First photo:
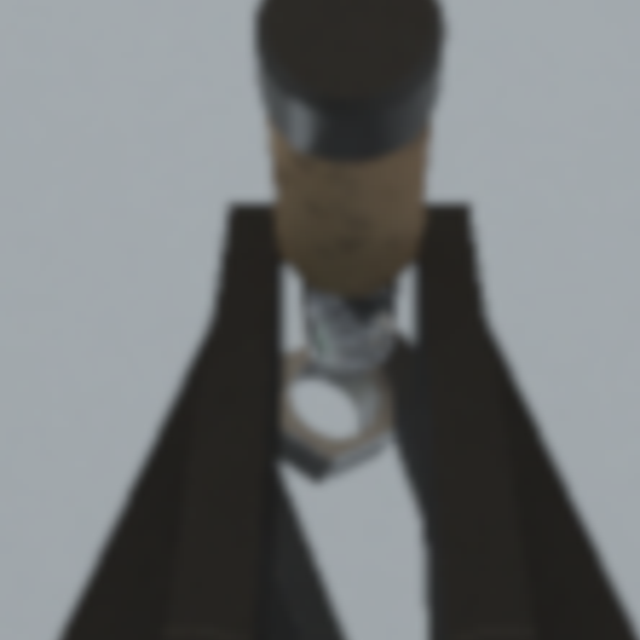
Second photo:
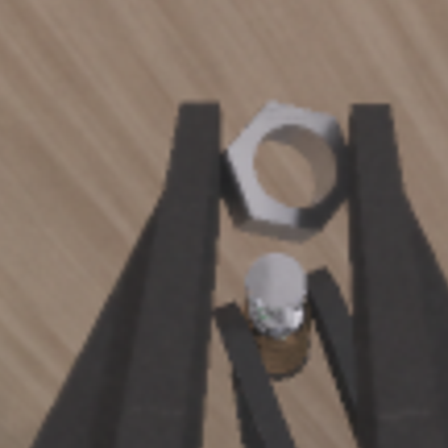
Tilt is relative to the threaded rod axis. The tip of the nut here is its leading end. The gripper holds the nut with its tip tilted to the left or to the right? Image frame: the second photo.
The tip is tilted to the left.
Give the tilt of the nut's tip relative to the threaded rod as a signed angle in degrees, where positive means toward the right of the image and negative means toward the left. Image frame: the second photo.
-18°
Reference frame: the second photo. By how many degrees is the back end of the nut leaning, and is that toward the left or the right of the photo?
18°, toward the right.
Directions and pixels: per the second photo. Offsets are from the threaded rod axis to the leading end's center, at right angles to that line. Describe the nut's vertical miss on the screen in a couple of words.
Too far up
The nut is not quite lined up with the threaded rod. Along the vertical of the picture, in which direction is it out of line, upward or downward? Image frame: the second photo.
Upward
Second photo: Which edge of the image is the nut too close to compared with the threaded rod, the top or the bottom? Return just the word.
top
